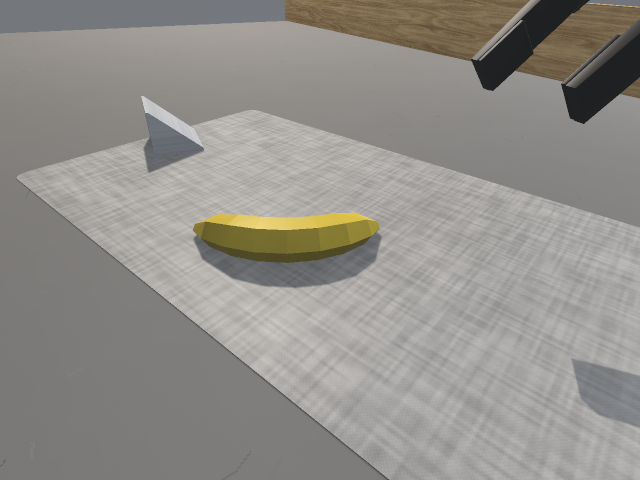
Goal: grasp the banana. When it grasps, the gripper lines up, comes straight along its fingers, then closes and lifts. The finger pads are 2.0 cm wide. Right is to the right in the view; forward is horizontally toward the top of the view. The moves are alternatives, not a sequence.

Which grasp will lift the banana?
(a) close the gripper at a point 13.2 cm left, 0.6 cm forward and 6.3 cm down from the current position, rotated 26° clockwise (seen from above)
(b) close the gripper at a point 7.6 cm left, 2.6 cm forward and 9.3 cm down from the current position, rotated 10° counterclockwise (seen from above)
(b)

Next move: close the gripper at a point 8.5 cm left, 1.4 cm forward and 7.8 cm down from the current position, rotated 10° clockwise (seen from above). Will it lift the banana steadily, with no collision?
No

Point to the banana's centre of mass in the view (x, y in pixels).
(287, 235)

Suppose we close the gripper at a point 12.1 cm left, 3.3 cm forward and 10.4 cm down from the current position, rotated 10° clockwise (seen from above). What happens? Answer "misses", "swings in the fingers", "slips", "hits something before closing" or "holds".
hits something before closing

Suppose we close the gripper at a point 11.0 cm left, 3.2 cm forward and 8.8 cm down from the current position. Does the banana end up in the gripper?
No.

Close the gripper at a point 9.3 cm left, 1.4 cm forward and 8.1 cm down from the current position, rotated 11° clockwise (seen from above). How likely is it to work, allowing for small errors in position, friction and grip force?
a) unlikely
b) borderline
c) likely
b

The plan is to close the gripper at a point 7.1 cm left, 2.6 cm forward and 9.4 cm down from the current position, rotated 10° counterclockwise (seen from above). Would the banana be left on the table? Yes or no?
No

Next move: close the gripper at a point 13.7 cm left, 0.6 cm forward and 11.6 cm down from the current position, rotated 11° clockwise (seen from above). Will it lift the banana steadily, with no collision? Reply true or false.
false

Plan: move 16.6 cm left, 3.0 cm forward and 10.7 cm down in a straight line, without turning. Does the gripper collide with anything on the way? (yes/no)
yes

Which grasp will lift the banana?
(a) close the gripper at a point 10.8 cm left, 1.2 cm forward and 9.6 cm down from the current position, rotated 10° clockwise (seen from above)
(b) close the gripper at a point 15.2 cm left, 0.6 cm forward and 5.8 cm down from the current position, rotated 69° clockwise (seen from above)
(a)
